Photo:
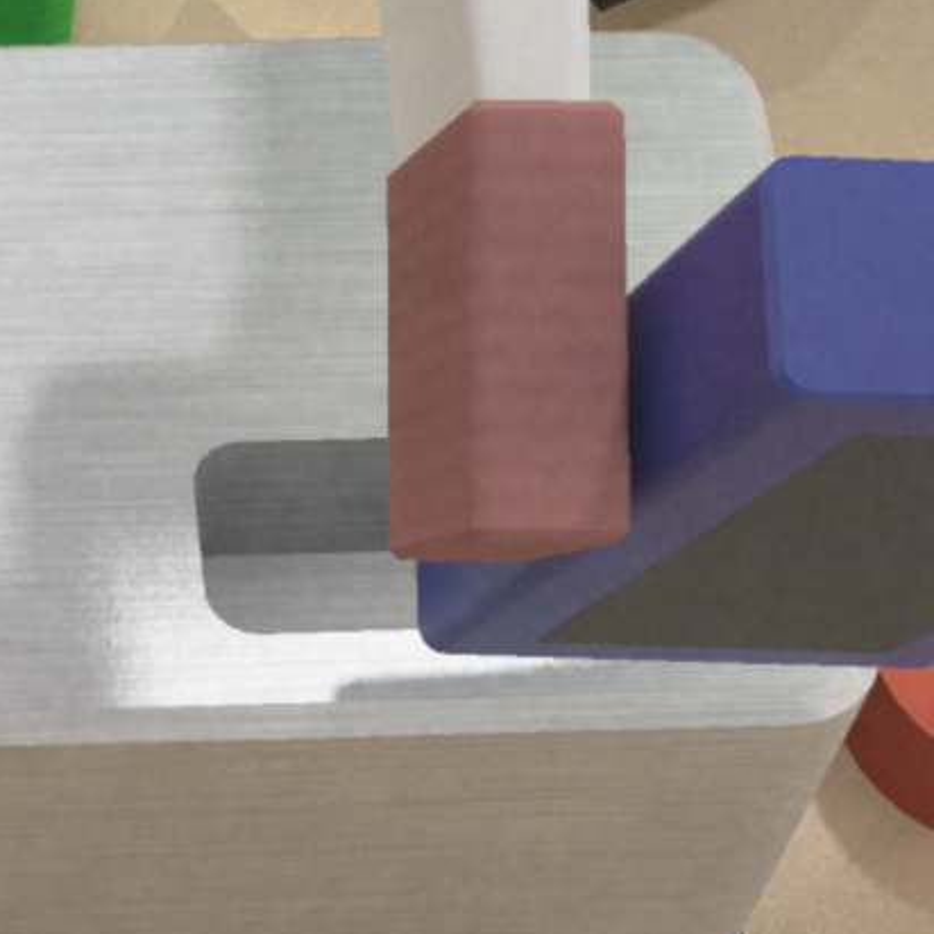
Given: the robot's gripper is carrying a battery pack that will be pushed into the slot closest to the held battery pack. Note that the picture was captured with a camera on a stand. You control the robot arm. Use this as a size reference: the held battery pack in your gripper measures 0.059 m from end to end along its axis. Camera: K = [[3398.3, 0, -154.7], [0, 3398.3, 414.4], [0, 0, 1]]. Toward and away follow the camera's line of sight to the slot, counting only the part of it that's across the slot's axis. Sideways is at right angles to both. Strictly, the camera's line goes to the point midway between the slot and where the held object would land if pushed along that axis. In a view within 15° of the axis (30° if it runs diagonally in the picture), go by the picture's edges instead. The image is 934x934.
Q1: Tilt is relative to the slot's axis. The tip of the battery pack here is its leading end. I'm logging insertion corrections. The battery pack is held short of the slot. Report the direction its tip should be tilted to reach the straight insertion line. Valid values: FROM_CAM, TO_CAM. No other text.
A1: TO_CAM
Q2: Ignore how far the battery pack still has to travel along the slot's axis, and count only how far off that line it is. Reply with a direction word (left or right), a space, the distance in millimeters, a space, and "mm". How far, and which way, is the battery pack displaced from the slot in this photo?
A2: right 11.8 mm
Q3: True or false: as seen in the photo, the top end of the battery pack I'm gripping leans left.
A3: False
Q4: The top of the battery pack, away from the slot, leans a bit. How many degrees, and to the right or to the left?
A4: 12° to the right
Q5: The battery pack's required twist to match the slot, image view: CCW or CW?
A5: CCW
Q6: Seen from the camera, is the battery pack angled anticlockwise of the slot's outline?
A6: No
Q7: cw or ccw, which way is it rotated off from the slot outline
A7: cw
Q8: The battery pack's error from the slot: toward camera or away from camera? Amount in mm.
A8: Toward camera, 3.9 mm.
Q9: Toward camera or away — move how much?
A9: 3.9 mm away from the camera.
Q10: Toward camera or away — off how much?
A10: 3.9 mm toward the camera.
